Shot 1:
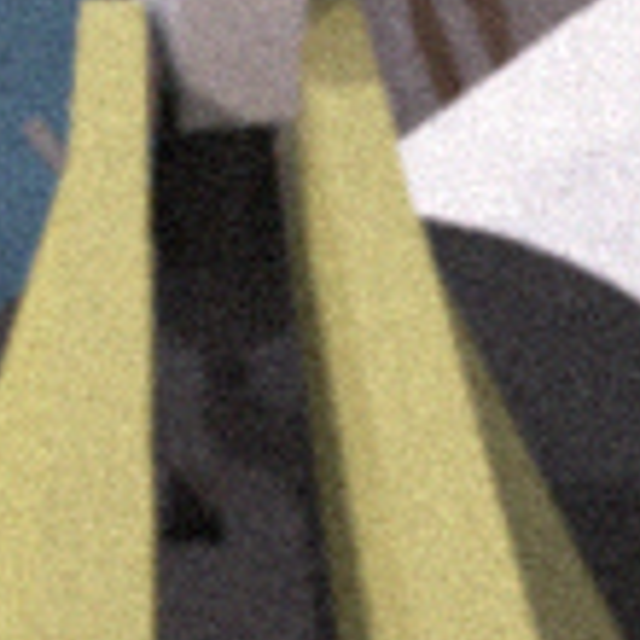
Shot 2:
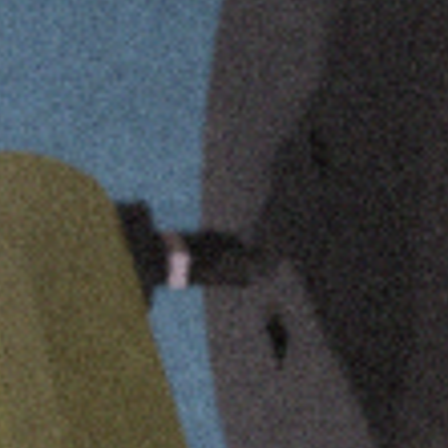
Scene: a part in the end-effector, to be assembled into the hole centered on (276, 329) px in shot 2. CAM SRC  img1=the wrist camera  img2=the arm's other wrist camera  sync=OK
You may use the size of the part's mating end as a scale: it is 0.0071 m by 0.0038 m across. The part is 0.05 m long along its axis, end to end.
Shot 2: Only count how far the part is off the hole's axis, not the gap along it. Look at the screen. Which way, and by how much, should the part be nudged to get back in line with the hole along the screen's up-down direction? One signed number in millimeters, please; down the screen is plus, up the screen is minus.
+7.3 mm
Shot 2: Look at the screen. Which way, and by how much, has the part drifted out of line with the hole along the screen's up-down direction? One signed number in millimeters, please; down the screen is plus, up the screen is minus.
-7.3 mm
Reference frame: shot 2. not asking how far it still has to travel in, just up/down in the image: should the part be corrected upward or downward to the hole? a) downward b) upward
a
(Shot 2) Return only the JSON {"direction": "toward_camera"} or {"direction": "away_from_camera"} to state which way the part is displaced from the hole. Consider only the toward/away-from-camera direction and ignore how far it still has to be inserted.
{"direction": "away_from_camera"}
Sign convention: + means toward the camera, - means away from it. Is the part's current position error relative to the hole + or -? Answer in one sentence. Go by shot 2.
The error is -.
